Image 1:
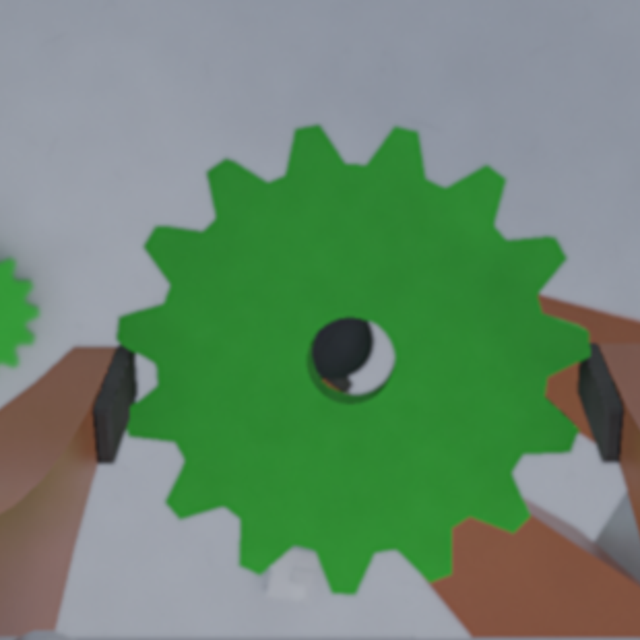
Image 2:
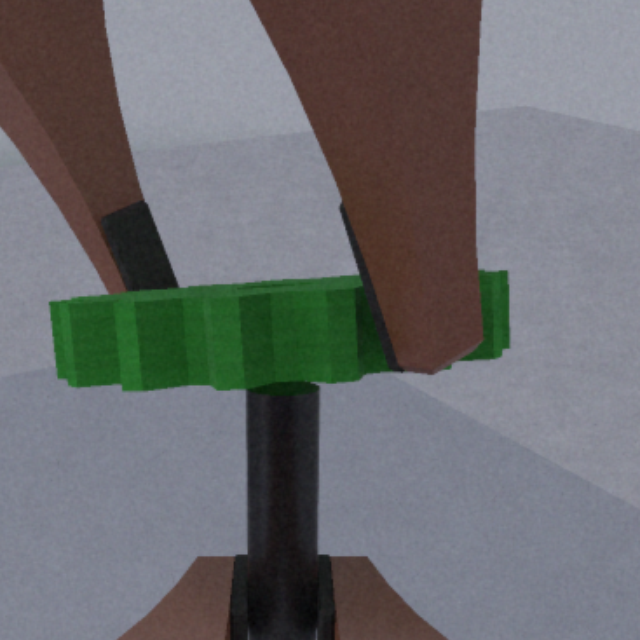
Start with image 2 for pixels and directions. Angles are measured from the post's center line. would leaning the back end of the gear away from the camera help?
no
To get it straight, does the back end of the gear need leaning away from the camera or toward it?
Toward the camera
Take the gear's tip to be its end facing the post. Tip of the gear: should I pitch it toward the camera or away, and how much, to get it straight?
Away, 6°
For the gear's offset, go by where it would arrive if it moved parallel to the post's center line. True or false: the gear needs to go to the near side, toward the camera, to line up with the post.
False
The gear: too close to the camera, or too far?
Too close
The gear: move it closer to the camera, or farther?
Farther
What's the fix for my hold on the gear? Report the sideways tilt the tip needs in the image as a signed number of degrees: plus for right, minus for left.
-4°
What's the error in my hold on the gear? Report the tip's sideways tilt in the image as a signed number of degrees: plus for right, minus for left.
4°
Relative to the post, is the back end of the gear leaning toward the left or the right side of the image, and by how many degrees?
Toward the left side, 4 degrees
